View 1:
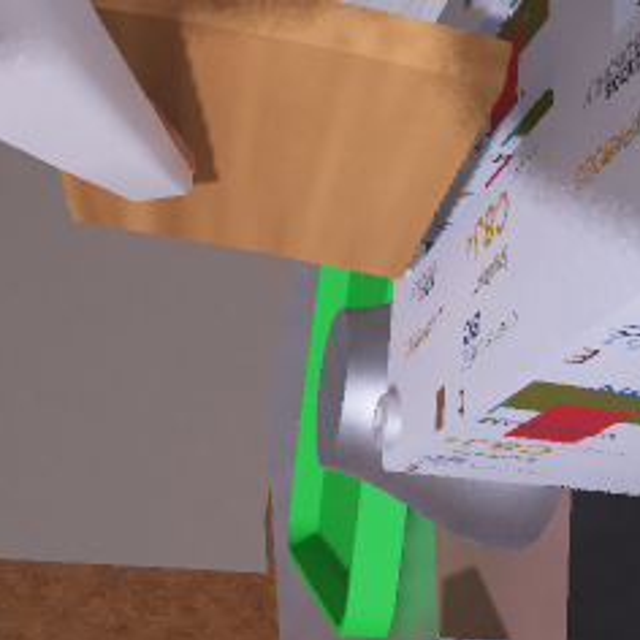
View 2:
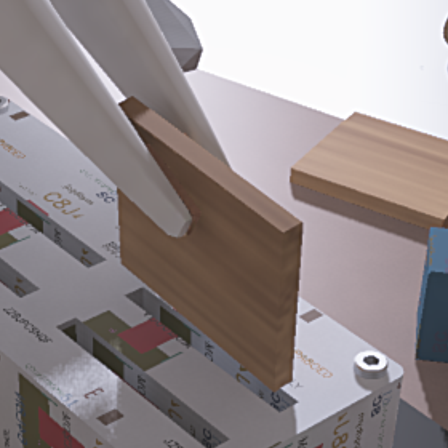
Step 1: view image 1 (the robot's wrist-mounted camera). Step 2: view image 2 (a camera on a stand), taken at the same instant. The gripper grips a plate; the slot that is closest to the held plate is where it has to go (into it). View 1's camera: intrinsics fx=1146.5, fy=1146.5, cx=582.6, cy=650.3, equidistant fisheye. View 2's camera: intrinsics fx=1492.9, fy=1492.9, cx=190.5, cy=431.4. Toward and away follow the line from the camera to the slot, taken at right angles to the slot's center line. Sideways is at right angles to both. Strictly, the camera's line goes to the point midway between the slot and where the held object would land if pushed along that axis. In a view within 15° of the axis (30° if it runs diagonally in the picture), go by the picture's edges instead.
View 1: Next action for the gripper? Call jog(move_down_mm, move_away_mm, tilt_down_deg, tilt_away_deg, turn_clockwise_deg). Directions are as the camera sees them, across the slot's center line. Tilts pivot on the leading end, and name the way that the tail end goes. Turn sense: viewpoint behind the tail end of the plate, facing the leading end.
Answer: jog(0.0, 4.2, 3, -7, 0)
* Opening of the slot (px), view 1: [467, 184]
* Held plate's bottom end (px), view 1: [446, 181]
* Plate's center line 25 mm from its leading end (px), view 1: [204, 131]
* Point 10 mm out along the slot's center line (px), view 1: [375, 169]
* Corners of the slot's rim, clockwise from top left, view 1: [555, 56], [552, 105], [406, 279], [409, 241]
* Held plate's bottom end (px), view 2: [203, 320]
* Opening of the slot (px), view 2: [208, 346]
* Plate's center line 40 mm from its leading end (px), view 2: [204, 163]
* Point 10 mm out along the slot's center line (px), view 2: [209, 306]
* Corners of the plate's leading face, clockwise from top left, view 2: [120, 264], [138, 254], [292, 381], [273, 393]
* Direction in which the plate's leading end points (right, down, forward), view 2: [0.00, 0.66, 0.75]
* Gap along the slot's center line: 3 mm
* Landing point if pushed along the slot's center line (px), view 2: [202, 334]
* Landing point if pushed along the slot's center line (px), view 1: [478, 186]
